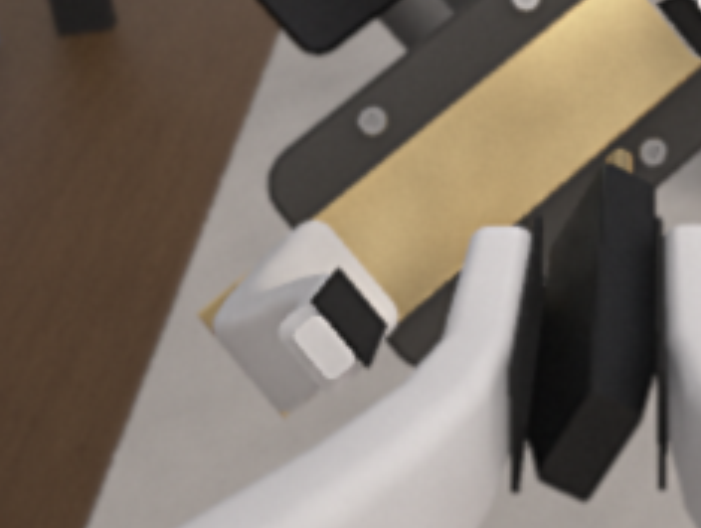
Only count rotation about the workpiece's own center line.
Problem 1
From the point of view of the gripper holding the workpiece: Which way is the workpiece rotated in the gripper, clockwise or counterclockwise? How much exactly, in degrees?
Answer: 30° clockwise
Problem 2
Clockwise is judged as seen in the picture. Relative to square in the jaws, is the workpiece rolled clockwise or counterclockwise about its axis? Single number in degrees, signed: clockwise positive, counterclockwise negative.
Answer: 30
